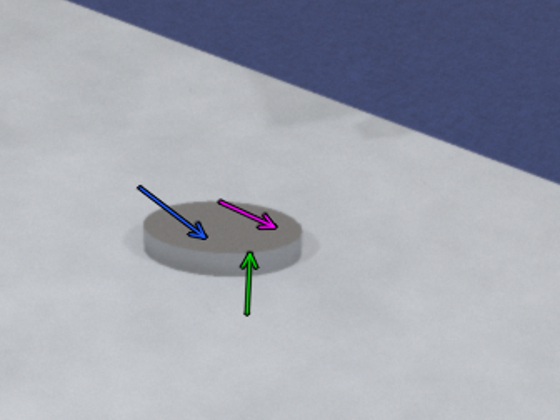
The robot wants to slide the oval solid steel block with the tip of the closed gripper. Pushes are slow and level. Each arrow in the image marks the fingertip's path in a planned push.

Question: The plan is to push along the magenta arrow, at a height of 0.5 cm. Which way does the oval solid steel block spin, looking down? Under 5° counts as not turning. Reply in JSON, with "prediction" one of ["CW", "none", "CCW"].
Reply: {"prediction": "CW"}
